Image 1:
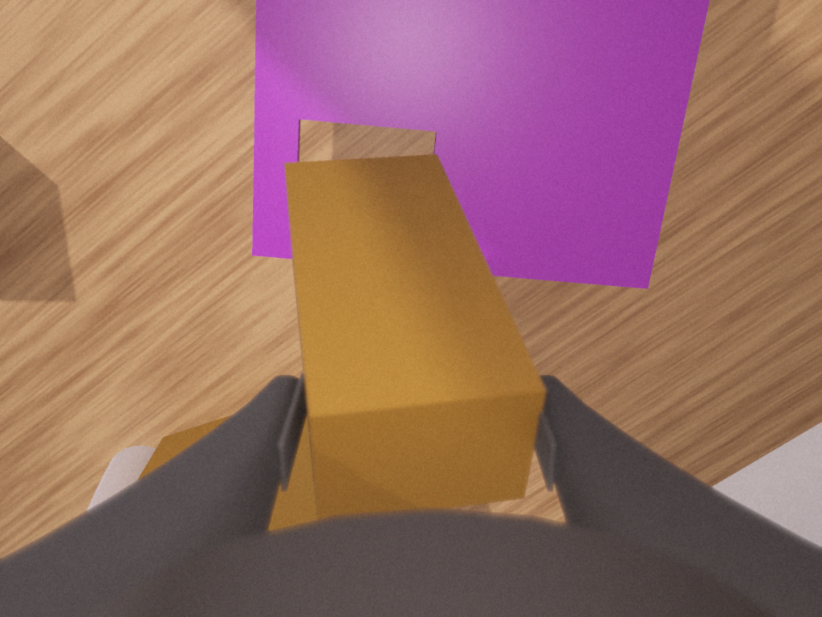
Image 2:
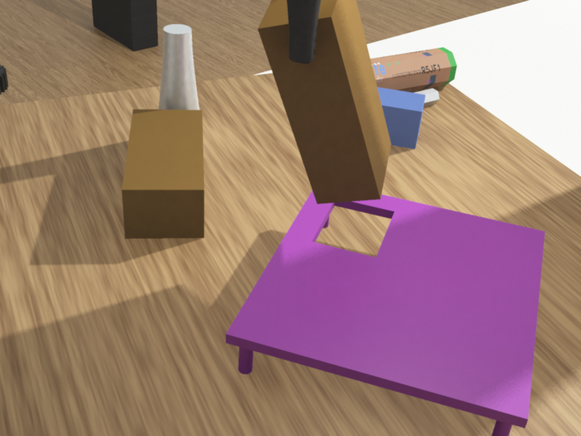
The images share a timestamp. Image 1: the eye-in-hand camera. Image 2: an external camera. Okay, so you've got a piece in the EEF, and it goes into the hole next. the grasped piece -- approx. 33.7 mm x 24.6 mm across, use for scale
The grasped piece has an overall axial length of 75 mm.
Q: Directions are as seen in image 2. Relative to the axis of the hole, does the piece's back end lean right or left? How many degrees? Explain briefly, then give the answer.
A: Tip at (355, 173)
50 mm back along its center line: (323, 62)
If it were straight, that would be at (371, 51)
The difference has a component of 45.6 px left
At about 2.85 px/mm, that's 45.6 / 2.85 = 16.0 mm
Its back end leans asin(16.0 / 50) = 19° that way, so its tip points right
Final answer: Left, 19°
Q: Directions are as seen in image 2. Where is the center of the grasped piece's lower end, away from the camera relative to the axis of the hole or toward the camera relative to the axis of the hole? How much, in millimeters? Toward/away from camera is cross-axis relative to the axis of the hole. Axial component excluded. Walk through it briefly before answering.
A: Tip at (355, 173), hole at (354, 226)
Gap along the axis ≈ 24.9 mm
Pushed straight in, it lands at (348, 226)
Its miss has a component of 0.8 px toward the camera
Scale that way ≈ 1.37 px/mm
Offset = 0.8 / 1.37 = 0.6 mm
Final answer: Toward, 0.6 mm
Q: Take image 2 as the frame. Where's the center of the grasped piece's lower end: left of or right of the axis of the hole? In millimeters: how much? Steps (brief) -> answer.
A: Tip at (355, 173), hole at (354, 226)
Gap along the axis ≈ 24.9 mm
Pushed straight in, it lands at (348, 226)
Its miss has a component of 6.3 px left
Scale that way ≈ 2.46 px/mm
Offset = 6.3 / 2.46 = 2.6 mm
Final answer: Left, 2.6 mm
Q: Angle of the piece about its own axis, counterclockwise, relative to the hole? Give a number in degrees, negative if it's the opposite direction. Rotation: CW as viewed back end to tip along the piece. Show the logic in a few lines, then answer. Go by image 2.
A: Across its tip, its midline runs from (325, 176) to (386, 170)
Matched to the hole, that would run from (325, 174) to (385, 172)
So it's rolled about 5° counterclockwise
Final answer: +5
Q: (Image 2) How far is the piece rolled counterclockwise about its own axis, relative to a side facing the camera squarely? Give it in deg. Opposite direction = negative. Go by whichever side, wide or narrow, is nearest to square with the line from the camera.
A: -19
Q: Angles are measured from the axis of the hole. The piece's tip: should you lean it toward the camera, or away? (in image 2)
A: toward
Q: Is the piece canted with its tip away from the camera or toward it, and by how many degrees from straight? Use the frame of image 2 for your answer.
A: Tip away from the camera, 9°
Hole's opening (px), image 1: (364, 176)
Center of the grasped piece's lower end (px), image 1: (362, 207)
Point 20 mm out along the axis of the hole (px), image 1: (359, 192)
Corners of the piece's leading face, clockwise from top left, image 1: (284, 162), (437, 154), (431, 246), (291, 257)
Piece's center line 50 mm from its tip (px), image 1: (399, 352)
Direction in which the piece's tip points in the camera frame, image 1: [-0.17, -0.61, 0.77]
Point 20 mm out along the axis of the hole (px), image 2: (360, 184)
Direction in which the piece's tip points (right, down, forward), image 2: [0.28, 0.74, 0.62]
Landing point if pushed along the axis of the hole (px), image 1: (367, 186)
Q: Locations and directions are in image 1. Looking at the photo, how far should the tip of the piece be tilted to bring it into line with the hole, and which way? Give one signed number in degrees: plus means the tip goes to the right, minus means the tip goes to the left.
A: 10°
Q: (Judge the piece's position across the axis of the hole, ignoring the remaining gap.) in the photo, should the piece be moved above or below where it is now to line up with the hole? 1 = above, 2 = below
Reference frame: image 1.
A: 1
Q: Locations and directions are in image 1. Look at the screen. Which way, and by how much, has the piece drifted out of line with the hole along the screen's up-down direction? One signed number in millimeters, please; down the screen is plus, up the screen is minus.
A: +2.5 mm
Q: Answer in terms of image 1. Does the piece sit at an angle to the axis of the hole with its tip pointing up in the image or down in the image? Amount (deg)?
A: Up, 18°
